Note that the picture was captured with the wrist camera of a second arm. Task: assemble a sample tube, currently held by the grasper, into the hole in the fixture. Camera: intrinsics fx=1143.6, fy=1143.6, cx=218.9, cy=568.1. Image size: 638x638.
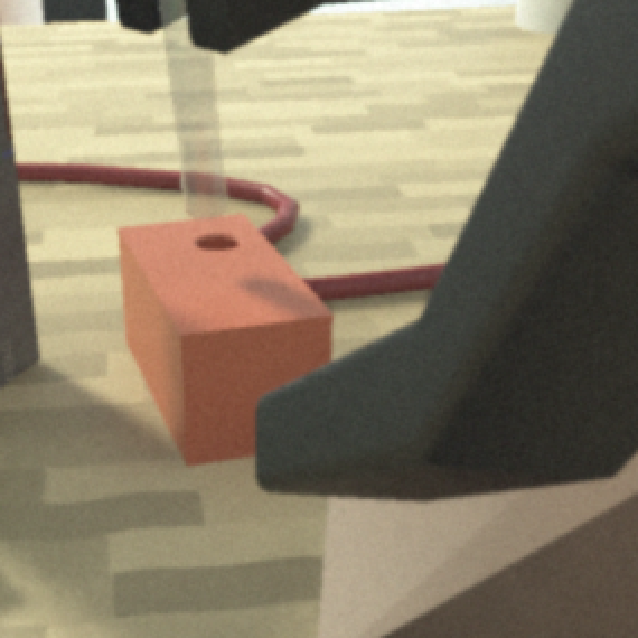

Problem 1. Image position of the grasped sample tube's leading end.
(207, 211)
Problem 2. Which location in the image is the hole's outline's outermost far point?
(217, 234)
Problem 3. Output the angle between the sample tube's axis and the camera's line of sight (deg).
62 deg
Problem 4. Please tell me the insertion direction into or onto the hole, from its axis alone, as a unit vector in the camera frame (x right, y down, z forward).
[0.02, 0.81, 0.58]
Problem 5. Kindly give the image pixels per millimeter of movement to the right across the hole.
4.7
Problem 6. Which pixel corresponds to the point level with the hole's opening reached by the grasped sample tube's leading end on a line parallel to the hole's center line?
(208, 263)
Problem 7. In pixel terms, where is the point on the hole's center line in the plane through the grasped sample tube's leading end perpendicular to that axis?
(216, 191)
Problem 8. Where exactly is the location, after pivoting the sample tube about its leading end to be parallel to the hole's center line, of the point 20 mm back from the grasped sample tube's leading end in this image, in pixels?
(203, 105)
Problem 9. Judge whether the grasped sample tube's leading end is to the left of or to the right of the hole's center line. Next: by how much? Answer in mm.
left, 2.1 mm
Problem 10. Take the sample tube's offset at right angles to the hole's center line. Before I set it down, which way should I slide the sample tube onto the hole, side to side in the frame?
Right
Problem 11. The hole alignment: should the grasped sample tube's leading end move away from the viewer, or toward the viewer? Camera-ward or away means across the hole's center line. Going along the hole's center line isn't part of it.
away
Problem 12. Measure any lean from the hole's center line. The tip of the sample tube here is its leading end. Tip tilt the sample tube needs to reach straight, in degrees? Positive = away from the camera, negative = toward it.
-10°
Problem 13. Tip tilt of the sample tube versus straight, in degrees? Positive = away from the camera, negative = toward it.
+10°
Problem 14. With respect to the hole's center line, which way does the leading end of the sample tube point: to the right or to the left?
right
